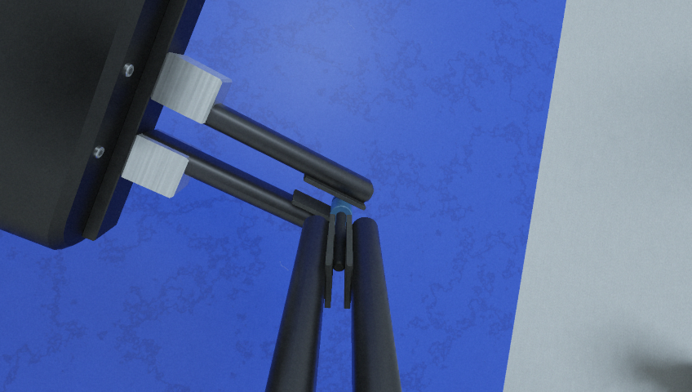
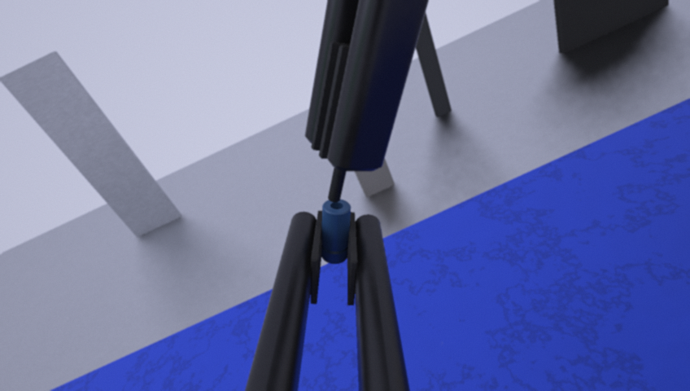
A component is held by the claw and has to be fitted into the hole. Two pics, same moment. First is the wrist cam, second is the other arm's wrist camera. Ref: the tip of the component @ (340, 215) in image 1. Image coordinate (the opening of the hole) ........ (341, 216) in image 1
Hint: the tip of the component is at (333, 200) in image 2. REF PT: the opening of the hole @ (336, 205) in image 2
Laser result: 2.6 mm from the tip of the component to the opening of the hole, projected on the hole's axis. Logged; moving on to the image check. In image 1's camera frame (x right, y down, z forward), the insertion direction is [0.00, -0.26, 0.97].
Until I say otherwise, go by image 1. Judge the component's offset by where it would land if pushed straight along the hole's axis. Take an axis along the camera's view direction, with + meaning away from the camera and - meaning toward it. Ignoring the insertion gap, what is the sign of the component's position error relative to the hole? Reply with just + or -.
-
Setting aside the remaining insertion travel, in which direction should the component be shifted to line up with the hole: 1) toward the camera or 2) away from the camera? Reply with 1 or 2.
2
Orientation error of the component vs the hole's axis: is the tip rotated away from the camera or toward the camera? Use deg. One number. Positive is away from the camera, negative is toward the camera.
-9.7
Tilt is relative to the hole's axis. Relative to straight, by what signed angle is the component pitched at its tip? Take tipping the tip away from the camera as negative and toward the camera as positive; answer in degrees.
+9.7°
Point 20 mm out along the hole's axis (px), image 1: (340, 232)
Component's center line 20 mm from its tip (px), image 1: (339, 239)
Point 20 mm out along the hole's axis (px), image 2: (339, 153)
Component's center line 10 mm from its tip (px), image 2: (339, 174)
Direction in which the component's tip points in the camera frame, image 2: [-0.20, 0.87, 0.44]
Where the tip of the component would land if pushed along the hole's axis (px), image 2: (333, 206)
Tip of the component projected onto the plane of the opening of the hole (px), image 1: (341, 213)
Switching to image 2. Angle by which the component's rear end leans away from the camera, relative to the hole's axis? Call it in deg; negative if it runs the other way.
4.3
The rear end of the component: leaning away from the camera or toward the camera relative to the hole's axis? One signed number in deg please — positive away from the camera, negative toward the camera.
4.3
